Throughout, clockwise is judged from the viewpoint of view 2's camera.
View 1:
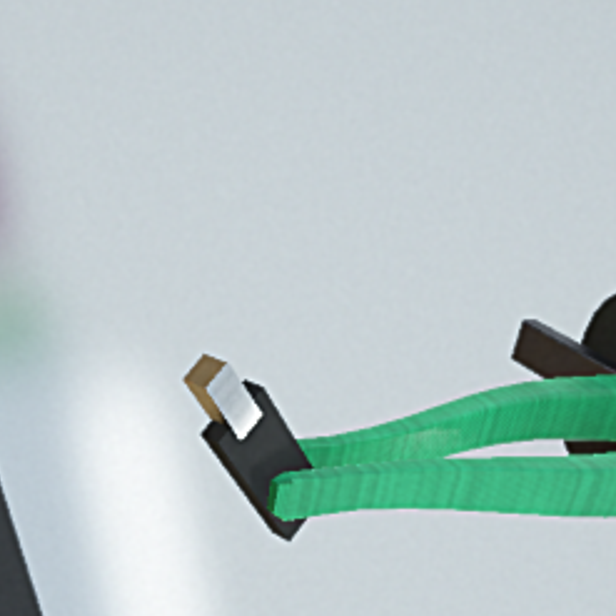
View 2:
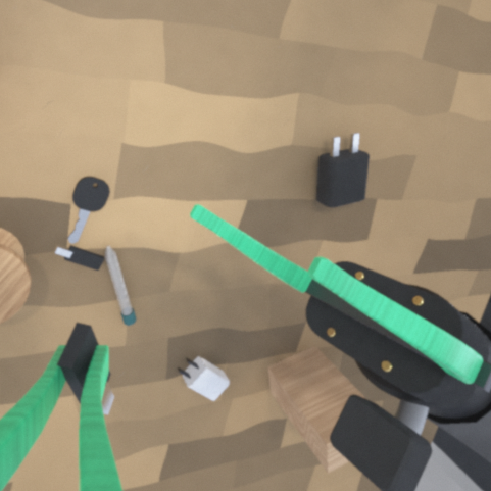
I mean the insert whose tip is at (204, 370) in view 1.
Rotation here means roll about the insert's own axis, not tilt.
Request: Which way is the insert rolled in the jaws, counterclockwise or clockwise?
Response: clockwise
